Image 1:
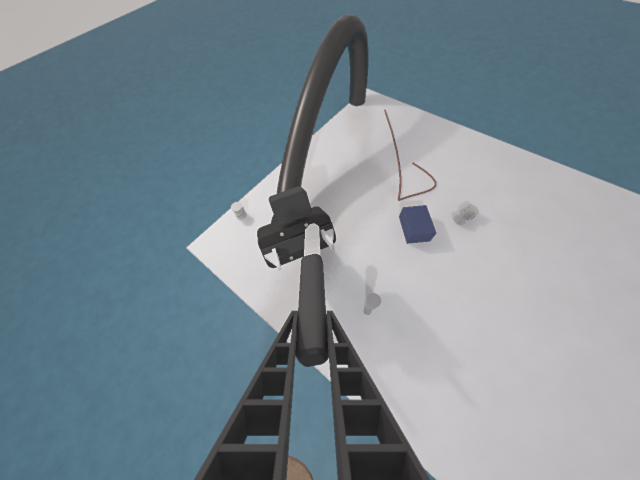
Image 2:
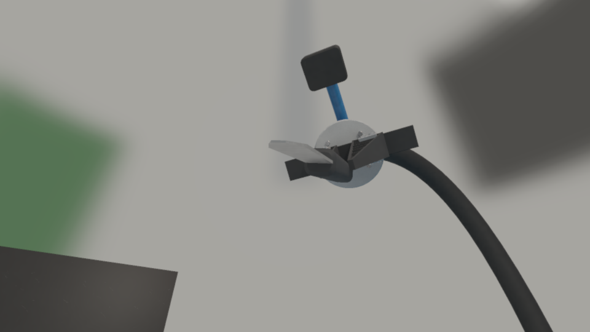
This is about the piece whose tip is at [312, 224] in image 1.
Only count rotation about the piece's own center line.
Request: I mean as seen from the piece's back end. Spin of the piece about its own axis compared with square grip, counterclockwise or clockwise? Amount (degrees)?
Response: 17° counterclockwise
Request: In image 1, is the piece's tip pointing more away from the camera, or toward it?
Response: away
